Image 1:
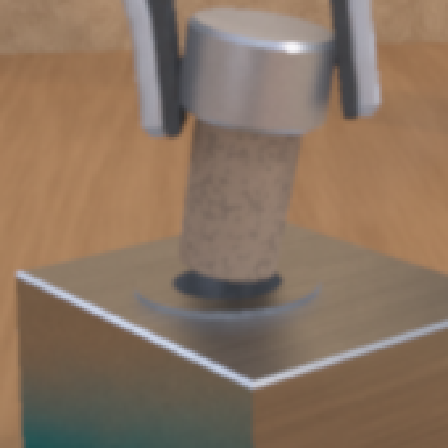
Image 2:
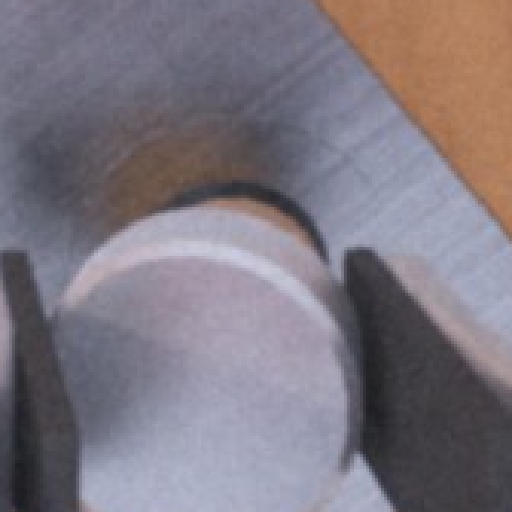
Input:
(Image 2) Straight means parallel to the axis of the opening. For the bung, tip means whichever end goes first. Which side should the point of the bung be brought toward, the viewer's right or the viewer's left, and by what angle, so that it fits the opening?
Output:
The viewer's left, 8.3°
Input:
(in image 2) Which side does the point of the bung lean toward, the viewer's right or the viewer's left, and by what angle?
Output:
The viewer's right, 8.3°
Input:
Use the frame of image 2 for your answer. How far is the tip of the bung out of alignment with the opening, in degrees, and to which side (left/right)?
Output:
8.3 degrees, right
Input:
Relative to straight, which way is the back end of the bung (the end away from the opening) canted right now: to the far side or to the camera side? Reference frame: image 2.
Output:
Camera side
